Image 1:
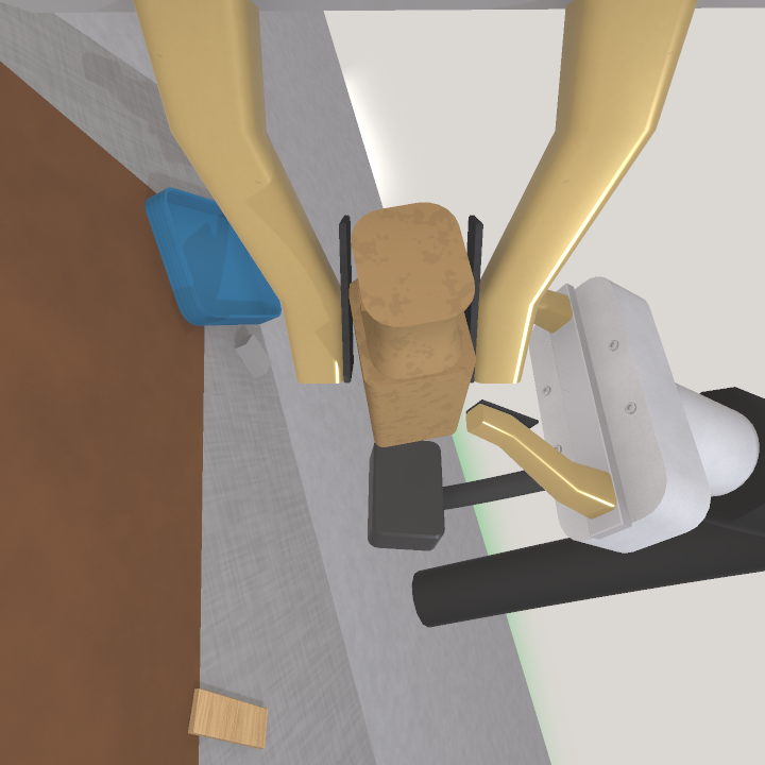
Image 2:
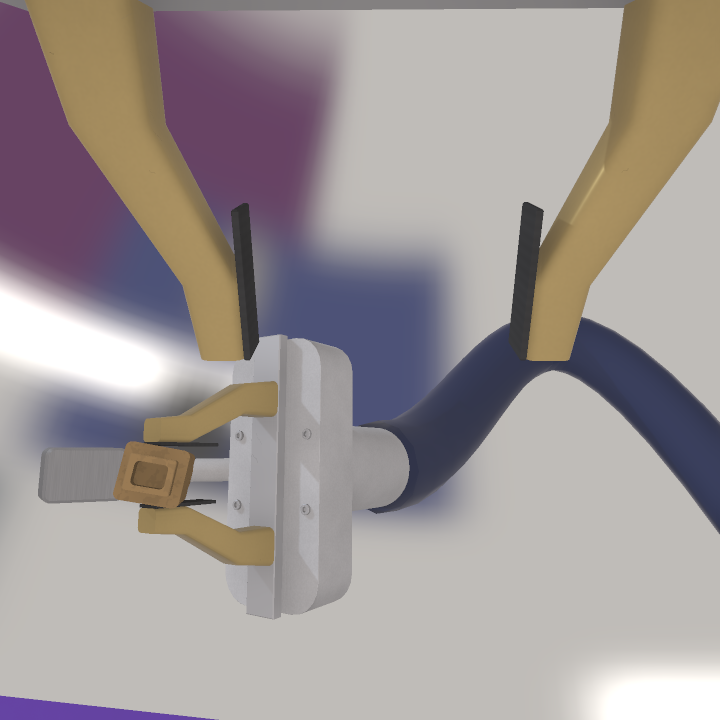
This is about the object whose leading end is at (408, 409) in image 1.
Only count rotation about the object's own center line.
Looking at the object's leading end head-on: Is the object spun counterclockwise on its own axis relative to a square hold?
no
